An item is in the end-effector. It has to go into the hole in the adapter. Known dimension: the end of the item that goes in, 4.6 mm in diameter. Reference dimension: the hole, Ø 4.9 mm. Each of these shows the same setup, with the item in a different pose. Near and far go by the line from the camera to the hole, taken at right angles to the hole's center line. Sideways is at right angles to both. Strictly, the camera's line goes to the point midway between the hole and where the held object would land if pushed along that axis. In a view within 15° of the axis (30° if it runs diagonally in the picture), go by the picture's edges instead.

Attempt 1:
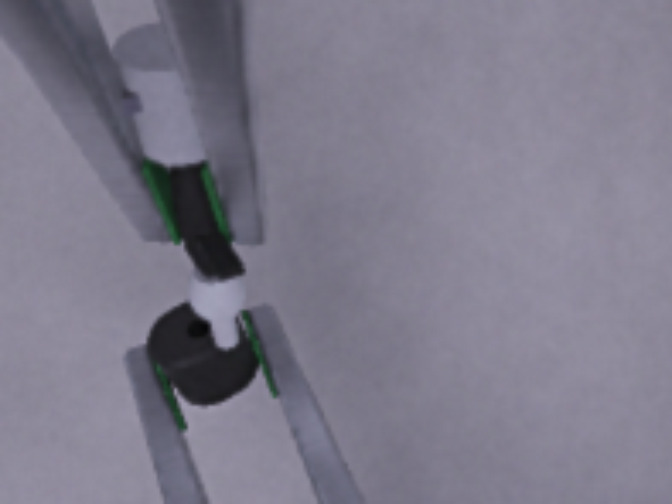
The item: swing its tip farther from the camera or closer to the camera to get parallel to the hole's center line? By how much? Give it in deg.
0°

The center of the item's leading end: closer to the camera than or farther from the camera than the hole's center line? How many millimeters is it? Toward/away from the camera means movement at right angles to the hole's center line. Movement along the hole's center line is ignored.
6.7 mm closer

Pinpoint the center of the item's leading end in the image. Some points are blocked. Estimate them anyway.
[227, 339]

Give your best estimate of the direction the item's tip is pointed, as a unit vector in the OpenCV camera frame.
[-0.05, 0.60, 0.80]

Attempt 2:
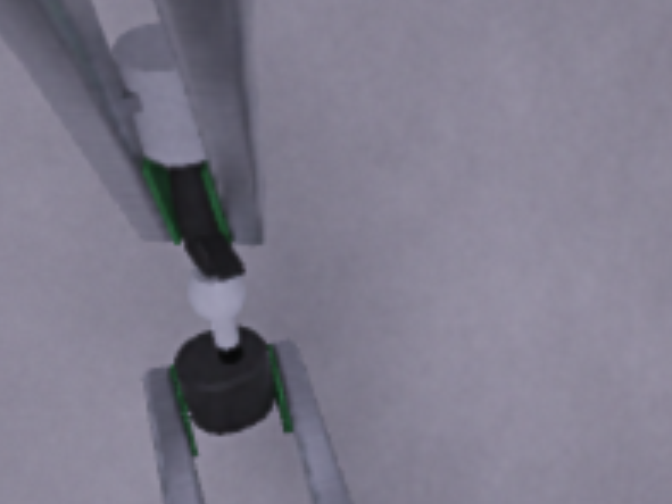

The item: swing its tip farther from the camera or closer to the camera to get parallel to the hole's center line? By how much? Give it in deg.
0°

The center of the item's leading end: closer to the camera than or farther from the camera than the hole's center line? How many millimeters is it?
0.0 mm

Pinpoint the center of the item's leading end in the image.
[227, 339]

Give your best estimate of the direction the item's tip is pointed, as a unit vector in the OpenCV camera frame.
[-0.05, 0.60, 0.80]
